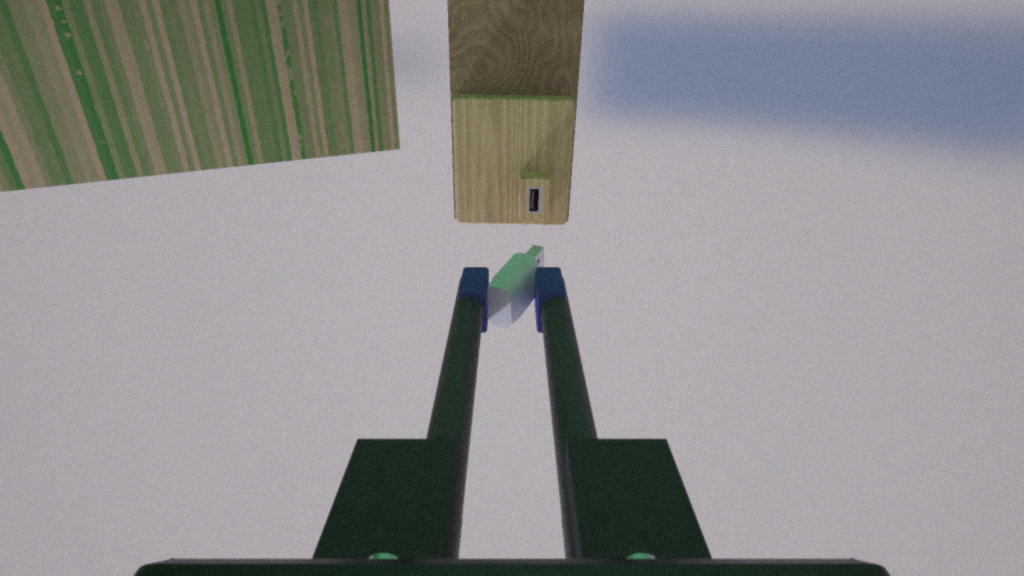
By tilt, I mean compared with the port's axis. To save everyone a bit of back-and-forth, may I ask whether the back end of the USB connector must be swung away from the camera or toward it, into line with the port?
Toward
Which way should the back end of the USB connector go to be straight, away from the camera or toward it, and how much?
Toward the camera, 4 degrees.
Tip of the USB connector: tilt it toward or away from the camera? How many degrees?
Away, 4°
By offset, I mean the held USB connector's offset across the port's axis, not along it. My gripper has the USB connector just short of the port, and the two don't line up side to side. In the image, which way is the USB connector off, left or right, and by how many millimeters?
Left, 1 mm
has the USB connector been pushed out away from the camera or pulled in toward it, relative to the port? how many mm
pulled in toward the camera, 6 mm
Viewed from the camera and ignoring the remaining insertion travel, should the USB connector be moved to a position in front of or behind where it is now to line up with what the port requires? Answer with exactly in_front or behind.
behind
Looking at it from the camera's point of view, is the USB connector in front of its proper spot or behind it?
front
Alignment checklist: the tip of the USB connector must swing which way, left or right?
left
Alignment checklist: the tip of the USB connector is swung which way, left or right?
right
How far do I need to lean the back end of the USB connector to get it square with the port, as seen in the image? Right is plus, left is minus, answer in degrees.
26°
